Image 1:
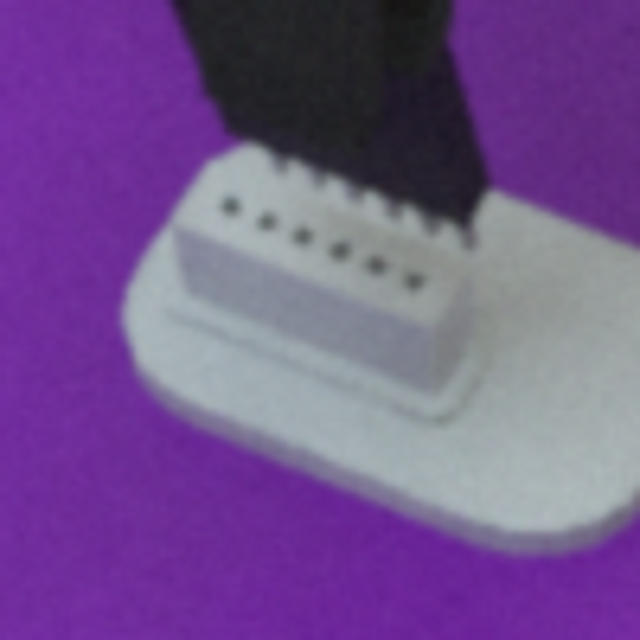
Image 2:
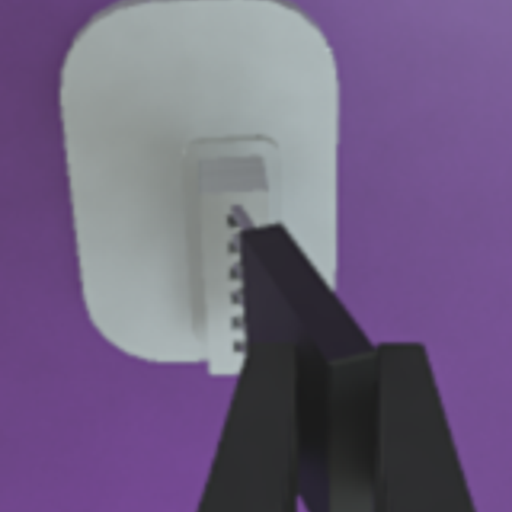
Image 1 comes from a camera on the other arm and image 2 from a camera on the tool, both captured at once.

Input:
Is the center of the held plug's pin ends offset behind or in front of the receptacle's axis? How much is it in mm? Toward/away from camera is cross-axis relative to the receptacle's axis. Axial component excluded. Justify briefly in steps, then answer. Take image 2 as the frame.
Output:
Image 2: tip at (239, 278), receptacle at (237, 287)
Image 1: tip at (376, 207), receptacle at (321, 242)
Let g be the gap along the axis, d the offset away from image 2's camera, and s the offset to the right in image 2
s ≈ 0.3 mm
In image 2 it looks -0.9 mm out along the axis: 0.53 g + 0.85 d = -0.9
In image 1 it looks 4.8 mm across the axis (right is positive): -0.86 d - 0.52 s = 4.8
Solving: g = 7.5 mm, d = -5.8 mm
=> In front, 5.8 mm
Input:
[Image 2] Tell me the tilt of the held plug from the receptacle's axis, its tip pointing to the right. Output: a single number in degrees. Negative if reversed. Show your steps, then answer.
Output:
Tip at (239, 278)
30 mm back along its center line: (341, 439)
If it were straight, that would be at (255, 454)
The difference has a component of 87.1 px to the right
At about 11.05 px/mm, that's 87.1 / 11.05 = 7.9 mm
Its tail end leans asin(7.9 / 30) = 15° that way, so its tip points to the left
=> -15
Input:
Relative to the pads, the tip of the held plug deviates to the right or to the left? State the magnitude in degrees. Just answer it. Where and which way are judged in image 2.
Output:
Left, 22 degrees
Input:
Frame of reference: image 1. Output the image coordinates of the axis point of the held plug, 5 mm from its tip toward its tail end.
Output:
(366, 179)
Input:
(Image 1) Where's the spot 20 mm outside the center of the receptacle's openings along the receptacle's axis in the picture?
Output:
(304, 75)
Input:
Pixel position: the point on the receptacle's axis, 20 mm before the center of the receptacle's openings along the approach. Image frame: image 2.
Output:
(246, 388)
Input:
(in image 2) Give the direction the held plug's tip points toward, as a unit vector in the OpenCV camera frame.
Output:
[-0.37, -0.57, 0.73]
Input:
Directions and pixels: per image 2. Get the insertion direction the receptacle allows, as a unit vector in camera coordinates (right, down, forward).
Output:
[-0.11, -0.62, 0.78]
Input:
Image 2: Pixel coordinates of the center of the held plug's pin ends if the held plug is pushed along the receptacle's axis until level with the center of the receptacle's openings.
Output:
(236, 244)
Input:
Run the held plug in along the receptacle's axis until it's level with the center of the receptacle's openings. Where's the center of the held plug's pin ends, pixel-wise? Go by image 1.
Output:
(381, 267)
